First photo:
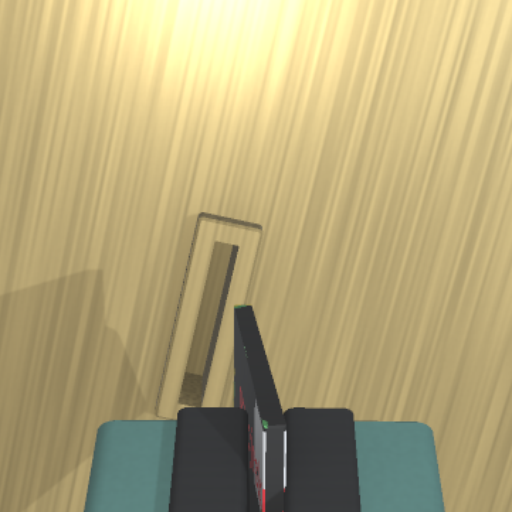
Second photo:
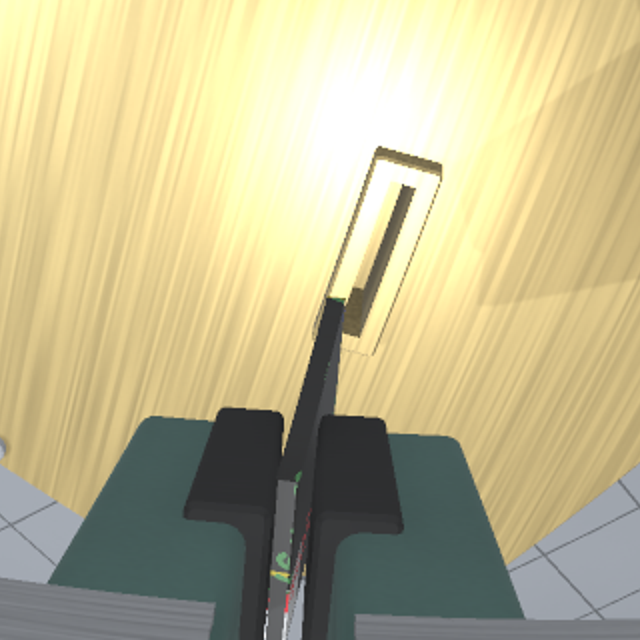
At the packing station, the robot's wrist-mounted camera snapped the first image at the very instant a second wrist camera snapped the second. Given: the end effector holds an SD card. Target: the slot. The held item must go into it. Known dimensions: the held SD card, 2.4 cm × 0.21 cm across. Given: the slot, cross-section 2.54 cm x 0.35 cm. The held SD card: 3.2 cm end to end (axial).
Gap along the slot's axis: 27.0 mm
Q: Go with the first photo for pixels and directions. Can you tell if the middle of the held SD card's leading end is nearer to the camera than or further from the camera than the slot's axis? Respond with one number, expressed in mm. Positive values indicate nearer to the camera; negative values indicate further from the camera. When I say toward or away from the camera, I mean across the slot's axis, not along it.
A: +0.3
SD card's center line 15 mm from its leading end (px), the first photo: (254, 456)
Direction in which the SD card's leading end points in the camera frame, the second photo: [0.23, -0.34, 0.91]
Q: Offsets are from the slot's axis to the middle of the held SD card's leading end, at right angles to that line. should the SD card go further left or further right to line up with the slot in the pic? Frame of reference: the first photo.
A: further left
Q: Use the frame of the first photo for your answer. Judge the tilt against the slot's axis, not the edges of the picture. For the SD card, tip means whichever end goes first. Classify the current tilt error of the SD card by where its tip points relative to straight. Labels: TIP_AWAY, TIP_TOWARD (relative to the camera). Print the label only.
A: TIP_TOWARD
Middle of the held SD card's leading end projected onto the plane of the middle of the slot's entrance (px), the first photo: (238, 323)
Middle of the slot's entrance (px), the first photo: (207, 326)
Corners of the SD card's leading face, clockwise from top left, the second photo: (327, 295), (345, 297), (329, 461), (312, 459)
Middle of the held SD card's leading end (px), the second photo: (328, 382)
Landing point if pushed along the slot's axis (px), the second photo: (342, 262)
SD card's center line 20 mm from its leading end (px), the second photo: (300, 492)
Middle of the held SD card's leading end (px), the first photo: (242, 397)
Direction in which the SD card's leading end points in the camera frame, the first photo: [-0.13, -0.29, 0.95]
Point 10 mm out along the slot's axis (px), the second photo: (372, 303)
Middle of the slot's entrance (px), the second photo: (375, 262)
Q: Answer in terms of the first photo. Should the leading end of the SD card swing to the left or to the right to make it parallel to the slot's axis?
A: Right
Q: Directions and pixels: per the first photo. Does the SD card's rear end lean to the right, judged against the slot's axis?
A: Yes
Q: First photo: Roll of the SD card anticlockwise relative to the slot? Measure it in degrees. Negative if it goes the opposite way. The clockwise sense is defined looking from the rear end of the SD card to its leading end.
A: +13
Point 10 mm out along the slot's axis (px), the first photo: (207, 350)
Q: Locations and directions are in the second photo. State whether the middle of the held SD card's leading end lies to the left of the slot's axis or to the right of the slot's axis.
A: Left
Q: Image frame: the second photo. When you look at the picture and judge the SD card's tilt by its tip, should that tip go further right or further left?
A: The tip should go further left.
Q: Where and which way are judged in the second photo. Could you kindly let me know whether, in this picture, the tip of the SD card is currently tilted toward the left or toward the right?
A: The tip is tilted toward the right.
